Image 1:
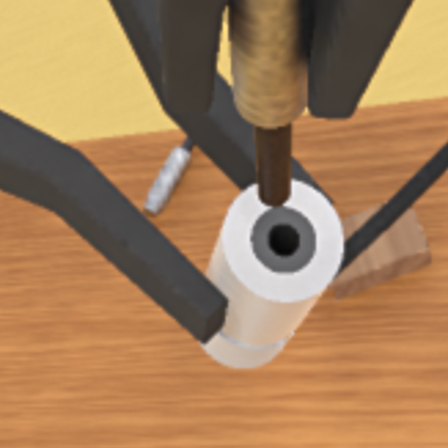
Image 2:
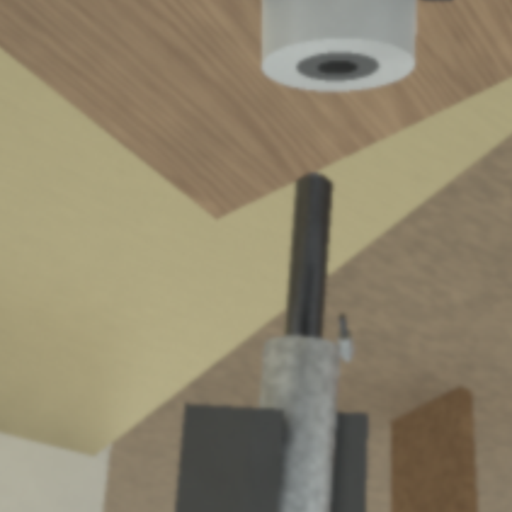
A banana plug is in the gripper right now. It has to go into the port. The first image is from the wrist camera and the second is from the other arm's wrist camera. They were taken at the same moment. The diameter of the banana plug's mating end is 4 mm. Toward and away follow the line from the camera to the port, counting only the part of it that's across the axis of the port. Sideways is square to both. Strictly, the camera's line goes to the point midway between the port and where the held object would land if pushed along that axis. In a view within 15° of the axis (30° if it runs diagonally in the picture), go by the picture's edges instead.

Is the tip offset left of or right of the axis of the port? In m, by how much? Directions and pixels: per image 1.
Left, 0.0035 m
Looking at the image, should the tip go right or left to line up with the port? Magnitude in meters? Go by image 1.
Right, 0.0035 m
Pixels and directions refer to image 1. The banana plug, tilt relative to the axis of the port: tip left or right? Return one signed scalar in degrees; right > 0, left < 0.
14
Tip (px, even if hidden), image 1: [274, 194]
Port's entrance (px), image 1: [283, 240]
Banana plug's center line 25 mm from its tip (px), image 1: [271, 39]
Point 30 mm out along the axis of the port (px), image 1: [348, 117]
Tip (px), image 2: [314, 178]
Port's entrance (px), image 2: [337, 67]
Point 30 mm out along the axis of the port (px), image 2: [332, 353]
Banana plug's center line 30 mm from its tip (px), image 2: [294, 463]
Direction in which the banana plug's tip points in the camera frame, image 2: [0.08, -0.99, 0.11]
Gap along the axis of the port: 0.0120 m
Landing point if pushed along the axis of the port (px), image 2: [316, 57]
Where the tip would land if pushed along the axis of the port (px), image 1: [255, 236]
